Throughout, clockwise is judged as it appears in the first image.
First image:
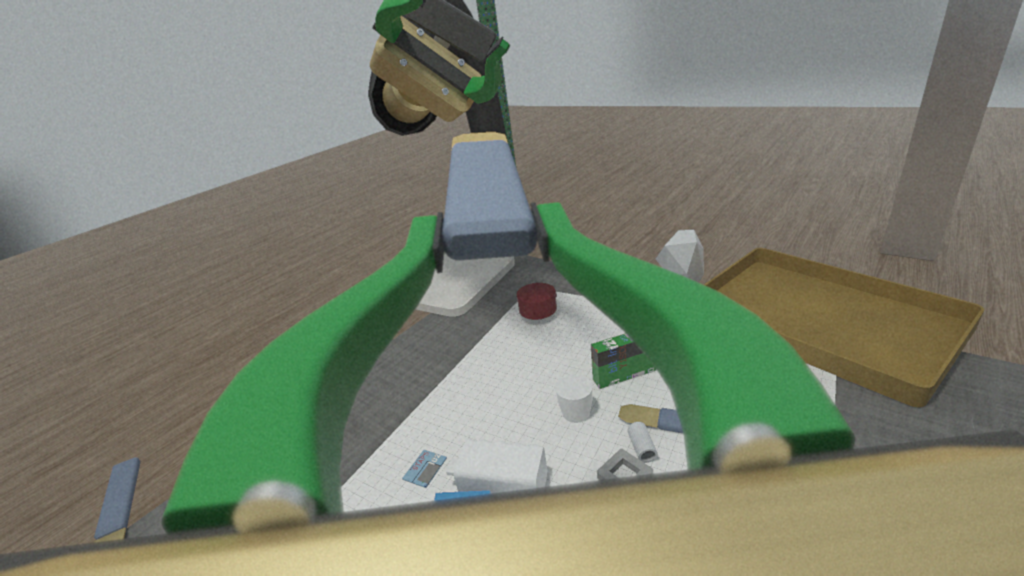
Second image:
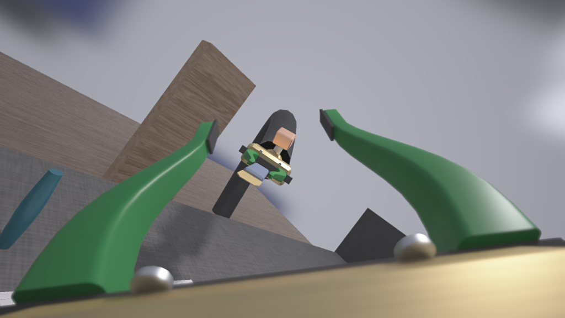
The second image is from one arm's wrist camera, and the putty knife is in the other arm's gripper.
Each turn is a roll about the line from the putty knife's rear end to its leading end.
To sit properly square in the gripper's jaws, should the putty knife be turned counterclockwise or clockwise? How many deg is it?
2° counterclockwise

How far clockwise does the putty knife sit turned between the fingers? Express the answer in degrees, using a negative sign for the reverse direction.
2
